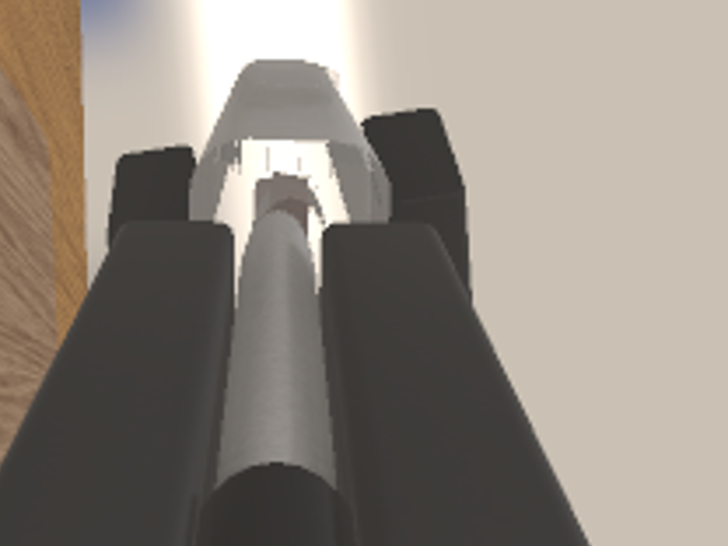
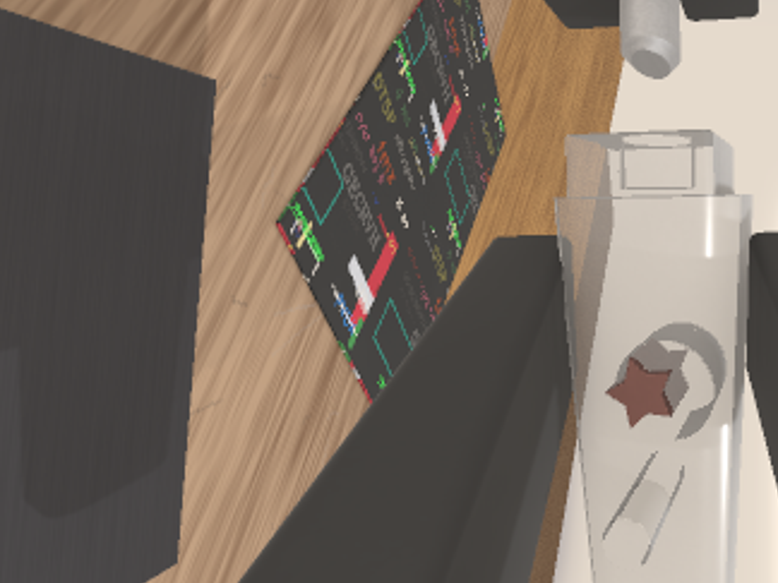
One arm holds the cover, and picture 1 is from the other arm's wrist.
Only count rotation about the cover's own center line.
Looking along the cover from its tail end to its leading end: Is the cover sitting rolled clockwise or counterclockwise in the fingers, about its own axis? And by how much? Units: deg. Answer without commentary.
Counterclockwise, 11.3 degrees

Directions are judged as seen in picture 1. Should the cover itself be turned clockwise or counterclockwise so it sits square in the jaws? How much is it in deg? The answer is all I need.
Counterclockwise, 11.3 degrees

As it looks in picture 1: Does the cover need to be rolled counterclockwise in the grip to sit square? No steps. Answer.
Yes
